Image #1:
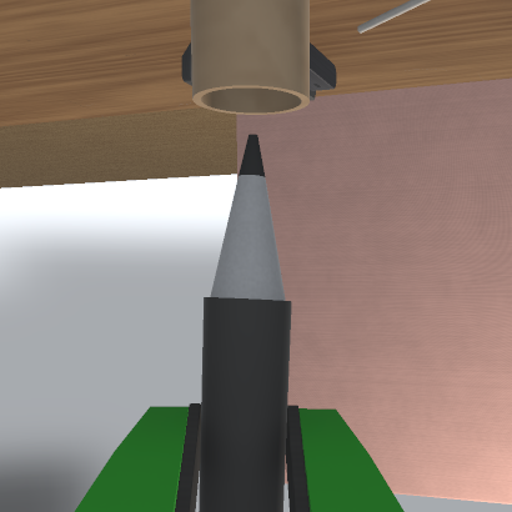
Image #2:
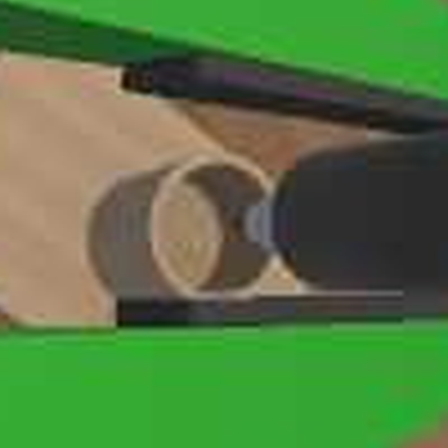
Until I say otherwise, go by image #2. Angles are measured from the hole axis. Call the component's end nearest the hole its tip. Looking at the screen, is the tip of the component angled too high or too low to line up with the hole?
Too high
